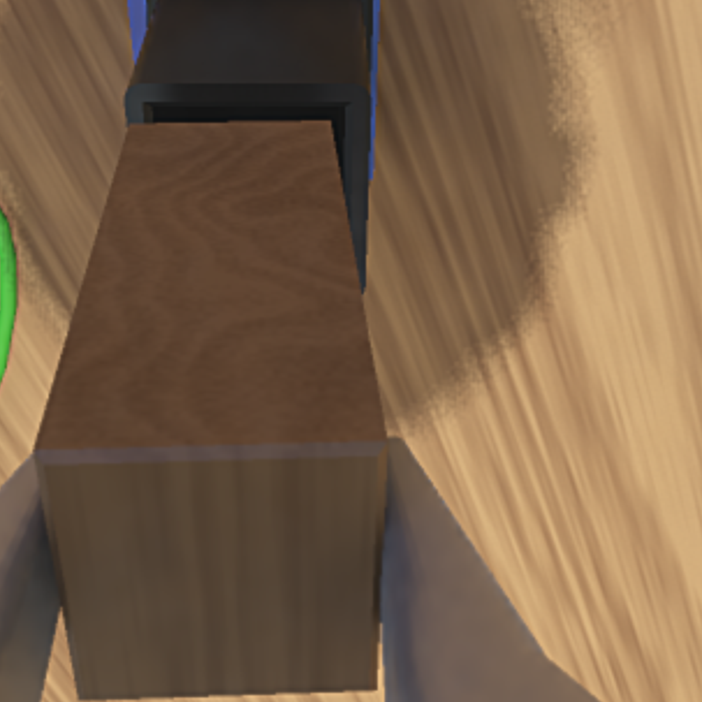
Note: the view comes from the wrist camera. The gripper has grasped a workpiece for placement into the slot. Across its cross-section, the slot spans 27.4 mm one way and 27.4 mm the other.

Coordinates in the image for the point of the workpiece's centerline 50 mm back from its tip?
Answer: [227, 402]

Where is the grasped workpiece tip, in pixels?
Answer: [234, 216]

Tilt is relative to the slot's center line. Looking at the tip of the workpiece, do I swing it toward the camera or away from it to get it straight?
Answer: Toward

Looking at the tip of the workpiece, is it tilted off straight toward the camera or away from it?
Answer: Away

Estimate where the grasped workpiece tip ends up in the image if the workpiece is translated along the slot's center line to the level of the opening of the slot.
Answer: [239, 174]

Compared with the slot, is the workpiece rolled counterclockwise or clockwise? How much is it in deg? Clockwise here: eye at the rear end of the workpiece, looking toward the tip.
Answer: 0 deg

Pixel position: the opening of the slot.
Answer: [251, 200]

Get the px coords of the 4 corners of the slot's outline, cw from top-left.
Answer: [150, 109], [345, 109], [342, 281], [168, 281]

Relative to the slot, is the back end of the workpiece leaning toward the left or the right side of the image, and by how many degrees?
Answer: Toward the right side, 2 degrees

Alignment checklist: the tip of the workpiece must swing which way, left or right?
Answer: right

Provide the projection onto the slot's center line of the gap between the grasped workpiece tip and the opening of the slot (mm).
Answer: 13 mm

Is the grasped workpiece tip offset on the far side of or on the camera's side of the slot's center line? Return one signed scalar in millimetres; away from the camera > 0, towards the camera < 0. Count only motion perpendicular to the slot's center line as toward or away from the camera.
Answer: -4

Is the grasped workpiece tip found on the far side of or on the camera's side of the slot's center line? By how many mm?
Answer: camera's side, 4 mm

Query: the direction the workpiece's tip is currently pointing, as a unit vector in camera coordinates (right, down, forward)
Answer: [-0.04, -0.59, 0.81]
